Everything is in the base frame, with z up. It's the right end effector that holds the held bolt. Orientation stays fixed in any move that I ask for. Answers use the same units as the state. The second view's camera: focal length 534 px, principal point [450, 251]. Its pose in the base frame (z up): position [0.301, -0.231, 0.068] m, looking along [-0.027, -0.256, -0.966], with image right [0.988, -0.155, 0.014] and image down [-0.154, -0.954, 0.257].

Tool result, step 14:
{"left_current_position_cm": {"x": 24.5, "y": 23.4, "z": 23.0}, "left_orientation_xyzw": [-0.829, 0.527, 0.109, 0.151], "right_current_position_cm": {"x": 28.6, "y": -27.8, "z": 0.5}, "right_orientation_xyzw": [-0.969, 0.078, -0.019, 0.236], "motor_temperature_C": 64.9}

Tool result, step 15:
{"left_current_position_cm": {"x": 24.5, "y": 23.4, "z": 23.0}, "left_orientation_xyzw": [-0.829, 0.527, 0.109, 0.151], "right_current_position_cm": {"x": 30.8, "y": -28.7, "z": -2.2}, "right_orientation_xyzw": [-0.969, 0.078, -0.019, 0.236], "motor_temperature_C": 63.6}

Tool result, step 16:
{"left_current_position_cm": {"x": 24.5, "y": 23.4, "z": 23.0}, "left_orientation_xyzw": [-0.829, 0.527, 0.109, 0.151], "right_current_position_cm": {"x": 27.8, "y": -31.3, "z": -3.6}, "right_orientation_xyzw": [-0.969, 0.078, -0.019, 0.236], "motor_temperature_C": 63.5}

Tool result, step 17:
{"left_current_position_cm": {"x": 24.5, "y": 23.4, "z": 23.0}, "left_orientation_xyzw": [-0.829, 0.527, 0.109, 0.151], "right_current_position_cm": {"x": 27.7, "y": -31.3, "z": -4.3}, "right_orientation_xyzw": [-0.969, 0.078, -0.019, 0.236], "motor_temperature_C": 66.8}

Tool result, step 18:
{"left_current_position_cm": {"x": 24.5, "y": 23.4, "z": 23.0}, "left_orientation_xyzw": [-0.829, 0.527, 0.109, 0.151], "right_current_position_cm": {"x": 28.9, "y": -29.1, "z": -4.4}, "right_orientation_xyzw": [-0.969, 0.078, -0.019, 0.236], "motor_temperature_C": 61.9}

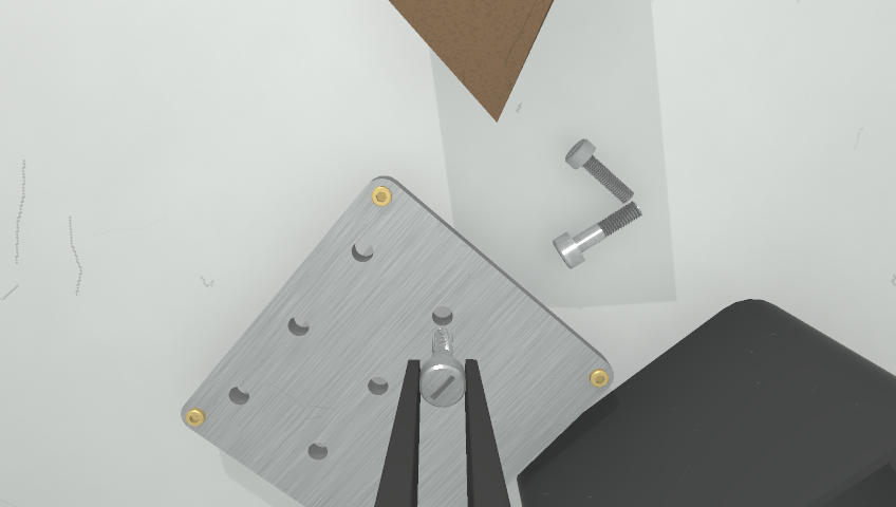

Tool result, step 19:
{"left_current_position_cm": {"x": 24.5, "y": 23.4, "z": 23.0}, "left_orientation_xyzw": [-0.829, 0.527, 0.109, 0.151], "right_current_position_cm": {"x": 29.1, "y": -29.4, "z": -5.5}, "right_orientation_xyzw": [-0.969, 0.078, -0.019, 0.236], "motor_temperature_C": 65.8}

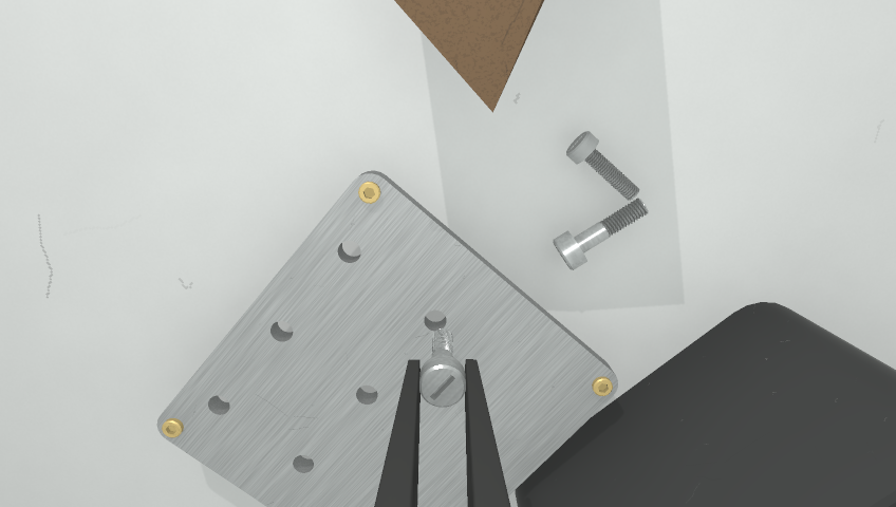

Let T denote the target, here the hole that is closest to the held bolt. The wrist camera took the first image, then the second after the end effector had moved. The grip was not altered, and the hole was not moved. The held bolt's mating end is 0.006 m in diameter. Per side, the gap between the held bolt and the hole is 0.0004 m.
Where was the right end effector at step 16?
{"x": 27.8, "y": -31.3, "z": -3.6}
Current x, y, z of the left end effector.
{"x": 24.5, "y": 23.4, "z": 23.0}
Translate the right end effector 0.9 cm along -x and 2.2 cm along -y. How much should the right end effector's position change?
{"x": -0.9, "y": -2.2, "z": 0.0}
